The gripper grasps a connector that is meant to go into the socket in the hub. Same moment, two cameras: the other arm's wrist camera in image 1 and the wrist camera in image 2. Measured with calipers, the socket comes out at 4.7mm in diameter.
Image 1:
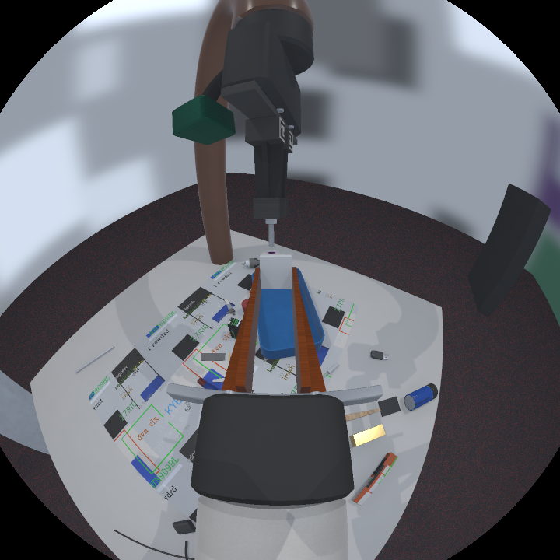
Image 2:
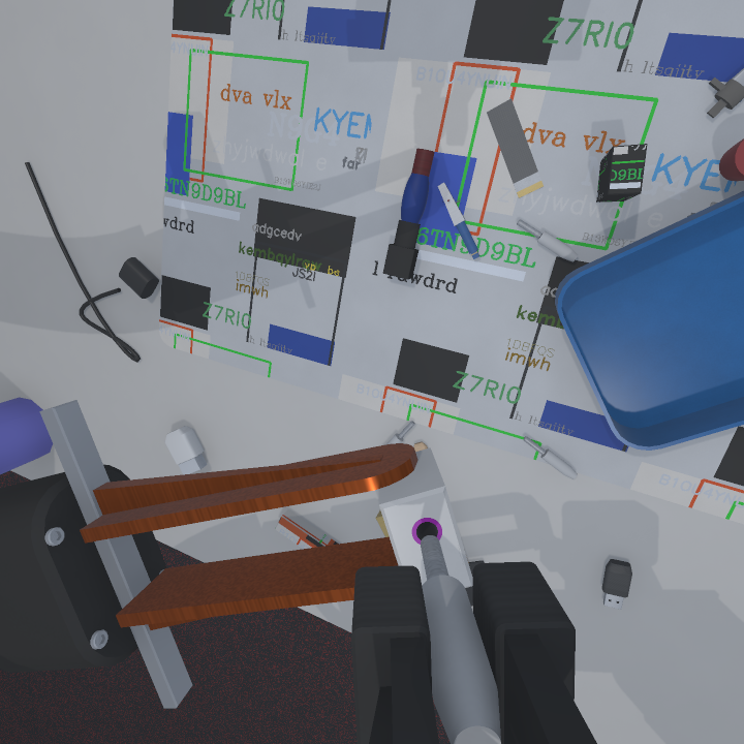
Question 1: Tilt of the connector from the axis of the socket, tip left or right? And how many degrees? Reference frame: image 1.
0°
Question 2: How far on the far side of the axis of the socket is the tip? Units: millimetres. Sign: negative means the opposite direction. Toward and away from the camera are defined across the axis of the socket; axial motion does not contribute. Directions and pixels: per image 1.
0.0
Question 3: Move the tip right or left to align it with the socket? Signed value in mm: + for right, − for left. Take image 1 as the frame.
0.0
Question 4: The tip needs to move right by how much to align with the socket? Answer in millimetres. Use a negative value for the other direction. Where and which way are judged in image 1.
0.0
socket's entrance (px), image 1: (271, 252)
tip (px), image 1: (271, 246)
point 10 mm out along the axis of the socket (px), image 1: (271, 239)
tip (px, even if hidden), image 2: (429, 542)
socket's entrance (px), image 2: (427, 531)
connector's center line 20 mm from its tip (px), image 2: (444, 605)
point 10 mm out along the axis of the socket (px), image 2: (432, 557)
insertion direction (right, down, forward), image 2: [0.02, -0.15, 0.99]
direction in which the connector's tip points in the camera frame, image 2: [0.02, -0.15, 0.99]
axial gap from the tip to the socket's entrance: 4.6 mm
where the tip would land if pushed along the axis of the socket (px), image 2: (427, 531)
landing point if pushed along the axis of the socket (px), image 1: (271, 252)
